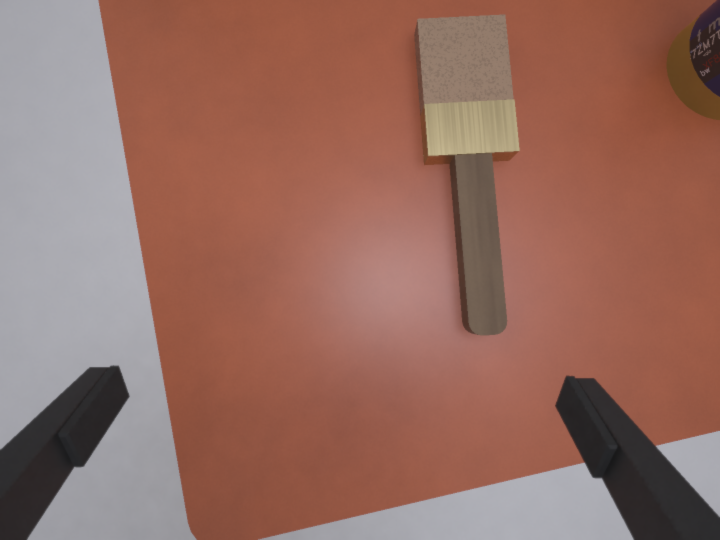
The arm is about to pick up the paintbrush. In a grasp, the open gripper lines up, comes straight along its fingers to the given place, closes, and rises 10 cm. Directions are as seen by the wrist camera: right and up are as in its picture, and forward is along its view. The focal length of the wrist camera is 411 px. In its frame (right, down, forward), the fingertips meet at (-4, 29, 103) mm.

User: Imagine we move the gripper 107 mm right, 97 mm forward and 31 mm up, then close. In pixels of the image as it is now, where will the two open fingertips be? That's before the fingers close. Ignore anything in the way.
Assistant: (459, 262) and (682, 268)

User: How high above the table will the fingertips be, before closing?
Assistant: 5 mm

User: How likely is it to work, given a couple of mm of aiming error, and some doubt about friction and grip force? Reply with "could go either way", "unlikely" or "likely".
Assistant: could go either way
